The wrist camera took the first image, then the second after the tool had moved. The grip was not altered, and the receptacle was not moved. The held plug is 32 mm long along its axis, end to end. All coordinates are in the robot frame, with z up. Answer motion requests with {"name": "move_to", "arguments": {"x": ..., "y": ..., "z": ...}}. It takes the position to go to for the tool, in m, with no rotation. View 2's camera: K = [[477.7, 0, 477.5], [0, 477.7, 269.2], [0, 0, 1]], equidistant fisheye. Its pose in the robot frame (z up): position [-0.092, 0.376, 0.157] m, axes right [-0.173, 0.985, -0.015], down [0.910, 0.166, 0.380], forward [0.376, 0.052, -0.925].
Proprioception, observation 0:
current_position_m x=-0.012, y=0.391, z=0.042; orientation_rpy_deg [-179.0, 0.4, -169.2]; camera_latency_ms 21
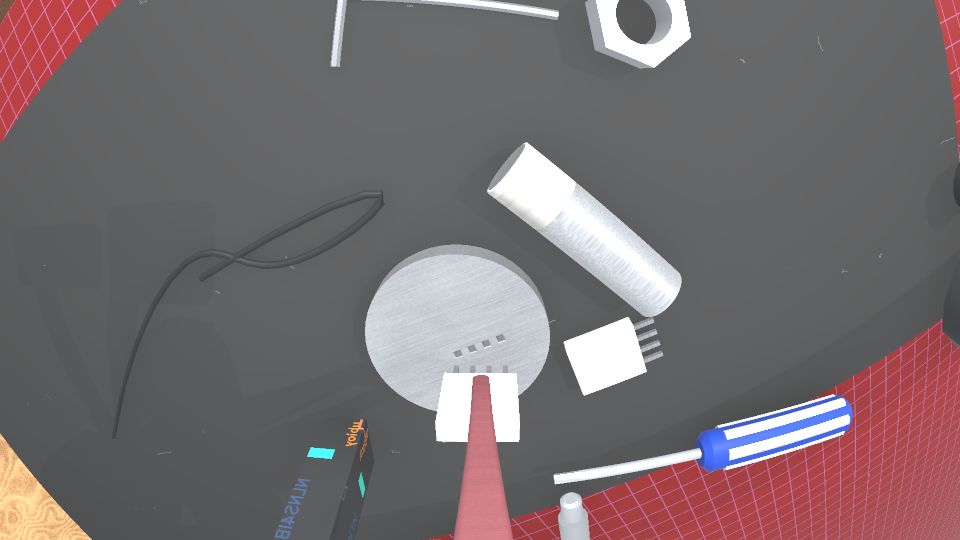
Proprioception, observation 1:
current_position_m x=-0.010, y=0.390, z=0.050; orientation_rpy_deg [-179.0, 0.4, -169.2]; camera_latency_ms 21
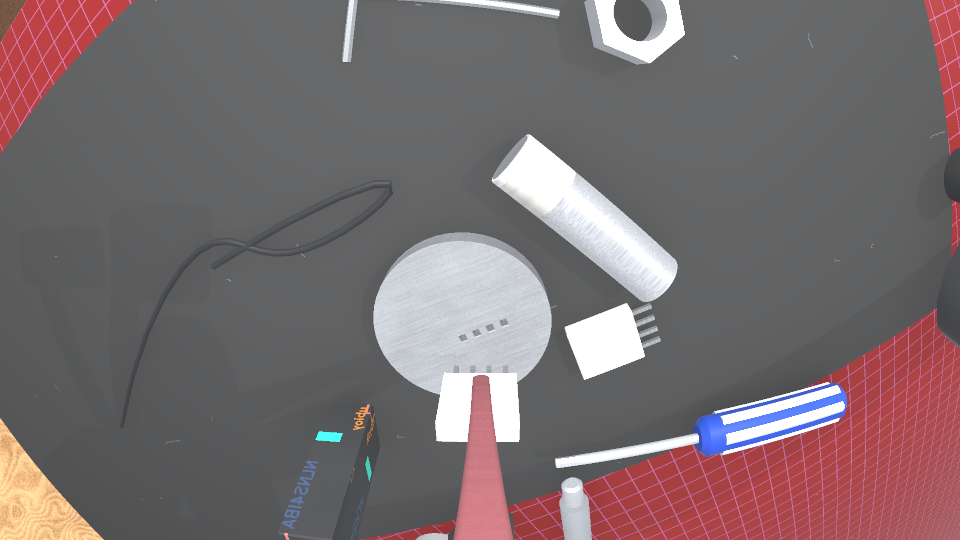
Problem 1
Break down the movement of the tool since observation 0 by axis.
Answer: x=0.002, y=-0.001, z=0.008
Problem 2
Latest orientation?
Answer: [-179.0, 0.4, -169.2]
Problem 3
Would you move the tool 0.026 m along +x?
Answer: {"name": "move_to", "arguments": {"x": 0.016, "y": 0.390, "z": 0.050}}
